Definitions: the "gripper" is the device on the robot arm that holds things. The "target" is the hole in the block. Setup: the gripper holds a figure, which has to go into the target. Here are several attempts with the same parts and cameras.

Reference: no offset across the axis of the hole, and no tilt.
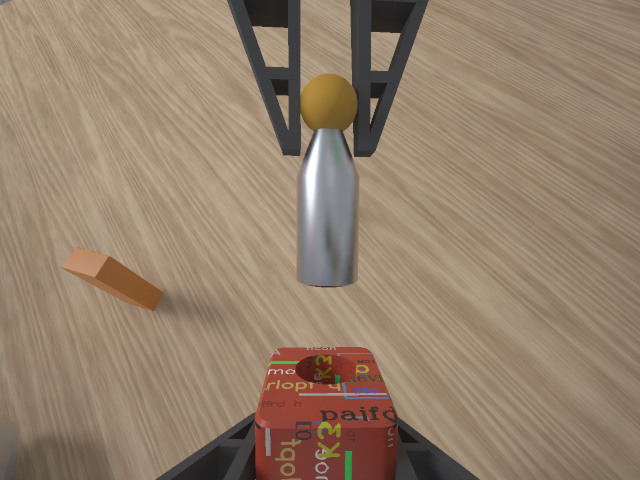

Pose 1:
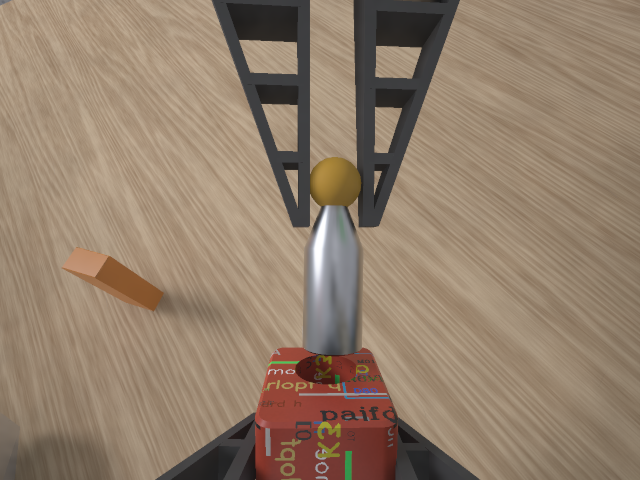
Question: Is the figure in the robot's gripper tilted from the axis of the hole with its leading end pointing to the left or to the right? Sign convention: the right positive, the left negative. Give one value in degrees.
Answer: 0
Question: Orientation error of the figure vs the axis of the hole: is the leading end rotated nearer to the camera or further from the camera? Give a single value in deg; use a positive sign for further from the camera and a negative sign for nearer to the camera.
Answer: -7
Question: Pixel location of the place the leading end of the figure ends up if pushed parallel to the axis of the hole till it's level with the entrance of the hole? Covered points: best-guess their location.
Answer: (331, 366)

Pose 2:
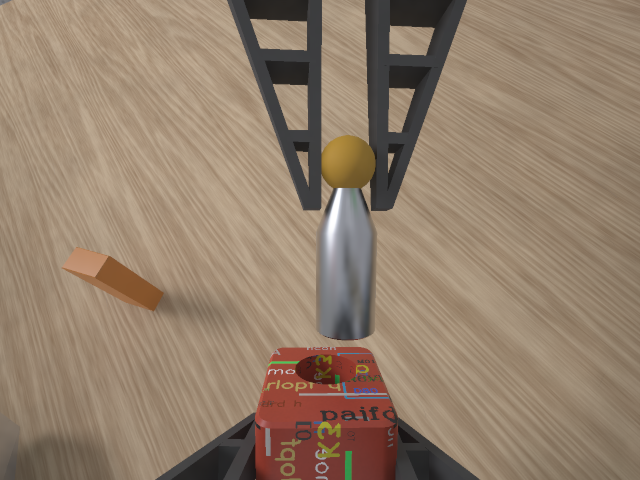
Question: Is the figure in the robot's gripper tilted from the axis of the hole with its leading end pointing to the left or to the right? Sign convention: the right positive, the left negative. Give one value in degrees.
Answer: 0
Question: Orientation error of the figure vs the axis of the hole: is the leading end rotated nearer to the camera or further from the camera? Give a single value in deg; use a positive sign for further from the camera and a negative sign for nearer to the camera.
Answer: 0
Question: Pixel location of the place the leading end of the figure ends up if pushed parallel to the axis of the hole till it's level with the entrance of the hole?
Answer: (344, 364)

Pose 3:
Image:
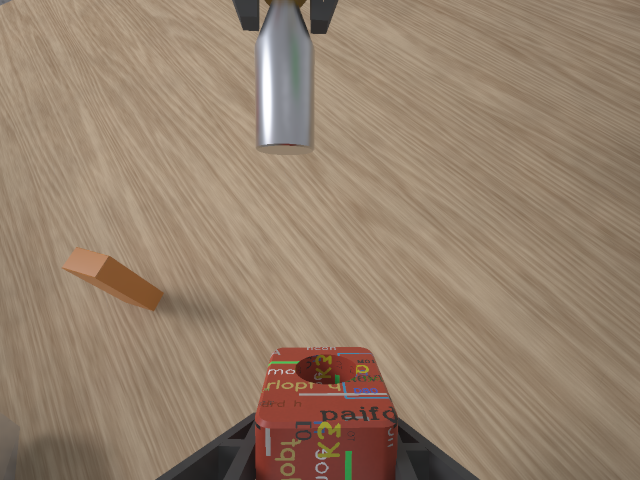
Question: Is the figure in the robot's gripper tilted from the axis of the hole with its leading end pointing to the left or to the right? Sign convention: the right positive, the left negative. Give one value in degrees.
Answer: 0
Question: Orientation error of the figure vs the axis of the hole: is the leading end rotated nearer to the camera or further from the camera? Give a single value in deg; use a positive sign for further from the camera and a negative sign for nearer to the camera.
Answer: -2
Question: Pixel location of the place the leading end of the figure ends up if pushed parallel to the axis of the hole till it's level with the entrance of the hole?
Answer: (286, 354)

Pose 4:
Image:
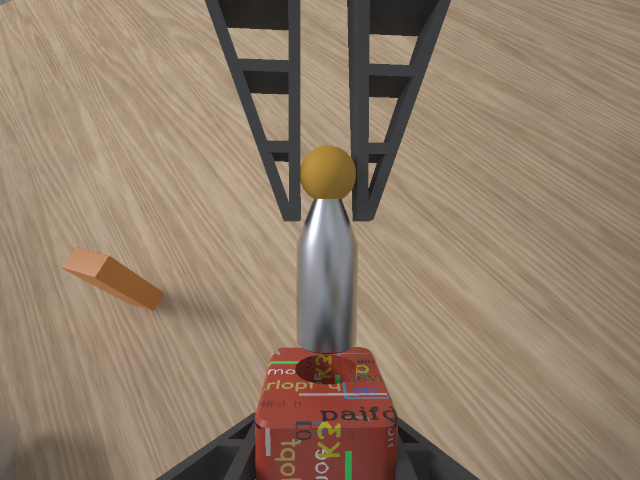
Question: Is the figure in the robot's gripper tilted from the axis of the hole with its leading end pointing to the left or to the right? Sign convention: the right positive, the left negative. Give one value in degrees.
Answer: 0
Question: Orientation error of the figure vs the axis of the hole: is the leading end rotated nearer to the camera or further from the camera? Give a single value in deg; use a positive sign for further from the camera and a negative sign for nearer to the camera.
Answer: 0
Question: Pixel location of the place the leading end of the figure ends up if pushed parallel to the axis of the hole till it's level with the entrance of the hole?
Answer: (326, 367)
